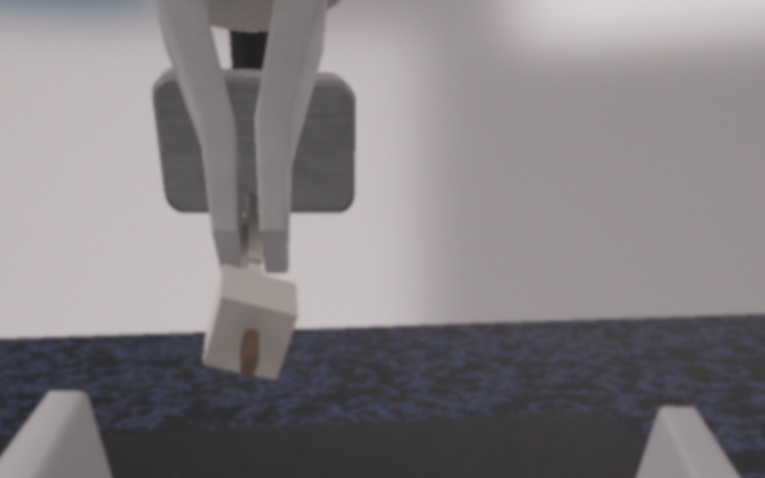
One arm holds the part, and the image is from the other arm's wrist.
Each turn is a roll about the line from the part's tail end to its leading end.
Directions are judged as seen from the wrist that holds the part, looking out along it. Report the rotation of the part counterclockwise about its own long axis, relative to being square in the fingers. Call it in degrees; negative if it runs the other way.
+19
